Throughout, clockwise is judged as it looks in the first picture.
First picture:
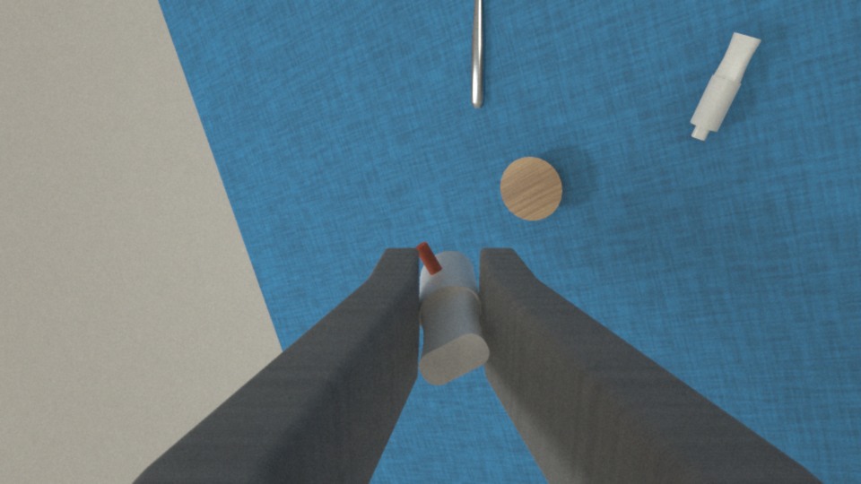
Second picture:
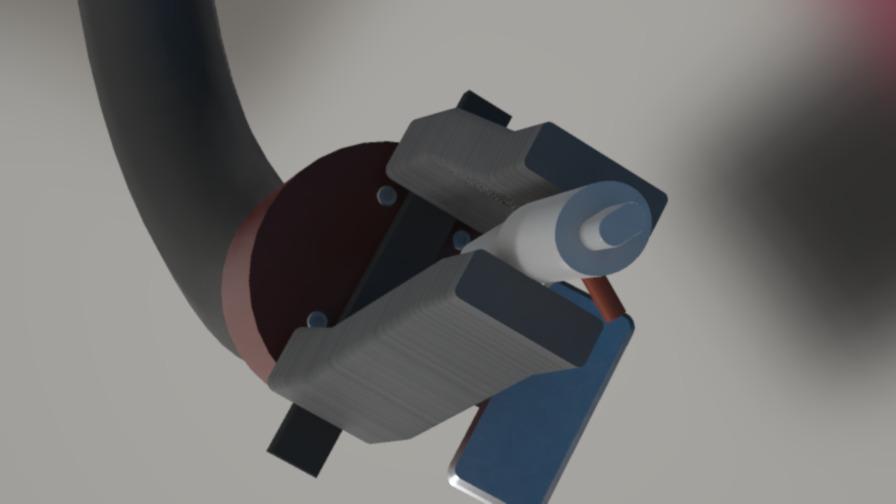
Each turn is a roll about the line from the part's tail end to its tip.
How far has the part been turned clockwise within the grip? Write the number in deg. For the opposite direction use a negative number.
-30
